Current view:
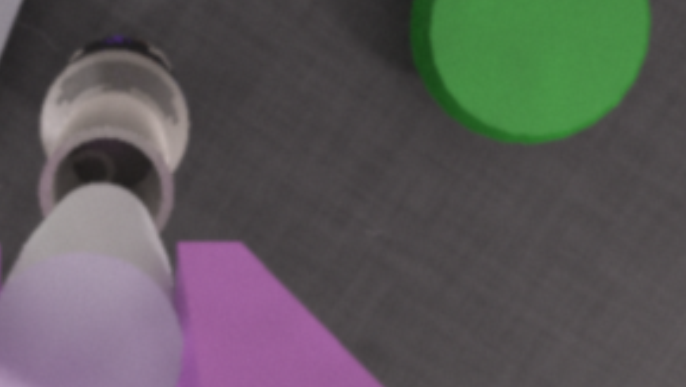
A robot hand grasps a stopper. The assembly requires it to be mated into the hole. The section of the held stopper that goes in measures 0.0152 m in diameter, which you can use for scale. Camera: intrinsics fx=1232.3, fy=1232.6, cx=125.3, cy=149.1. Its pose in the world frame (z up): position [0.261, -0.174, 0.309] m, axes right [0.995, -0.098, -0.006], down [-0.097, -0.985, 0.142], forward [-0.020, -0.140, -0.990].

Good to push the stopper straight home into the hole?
Yes. It's lined up and straight, so slide it straight in.
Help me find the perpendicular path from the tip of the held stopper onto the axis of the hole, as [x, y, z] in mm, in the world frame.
[0.0, -0.1, 0.0]
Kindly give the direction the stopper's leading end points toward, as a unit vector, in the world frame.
[0.01, 0.00, -1.00]
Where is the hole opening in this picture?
(106, 192)
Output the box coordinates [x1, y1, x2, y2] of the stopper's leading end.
[48, 183, 153, 285]
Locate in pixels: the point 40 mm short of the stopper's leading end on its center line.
(85, 335)
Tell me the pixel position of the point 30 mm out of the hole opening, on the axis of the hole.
(100, 239)
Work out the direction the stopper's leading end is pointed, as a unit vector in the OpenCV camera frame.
[0.01, -0.14, 0.99]
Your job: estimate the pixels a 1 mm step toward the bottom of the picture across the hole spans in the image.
7.1
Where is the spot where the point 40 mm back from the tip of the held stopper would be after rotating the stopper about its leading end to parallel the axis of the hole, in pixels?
(88, 335)
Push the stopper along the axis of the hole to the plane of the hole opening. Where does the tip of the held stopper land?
(106, 192)
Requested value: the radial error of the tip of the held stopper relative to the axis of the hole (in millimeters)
0 mm
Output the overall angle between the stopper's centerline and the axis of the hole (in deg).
0°
